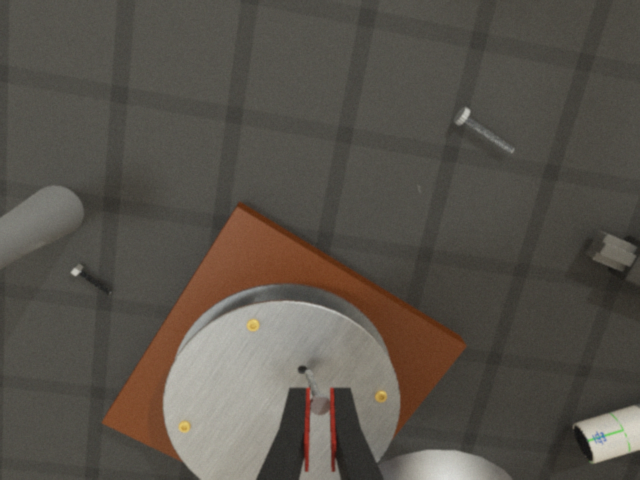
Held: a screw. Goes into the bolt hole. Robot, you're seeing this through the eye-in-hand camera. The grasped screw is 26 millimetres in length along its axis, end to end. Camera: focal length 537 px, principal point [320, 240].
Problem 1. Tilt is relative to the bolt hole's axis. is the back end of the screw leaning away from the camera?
no
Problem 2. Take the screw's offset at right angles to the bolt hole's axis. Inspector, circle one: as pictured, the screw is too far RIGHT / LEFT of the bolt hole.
Right
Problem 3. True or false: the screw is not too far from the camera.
False
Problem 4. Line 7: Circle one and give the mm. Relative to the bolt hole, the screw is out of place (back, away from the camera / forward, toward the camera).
Back, away from the camera, 1.2 mm
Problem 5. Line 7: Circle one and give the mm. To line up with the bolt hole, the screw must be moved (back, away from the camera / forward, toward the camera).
Forward, toward the camera, 1.2 mm
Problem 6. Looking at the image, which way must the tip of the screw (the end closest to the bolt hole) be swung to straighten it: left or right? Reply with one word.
right
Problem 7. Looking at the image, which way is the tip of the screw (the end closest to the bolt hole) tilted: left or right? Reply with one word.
left
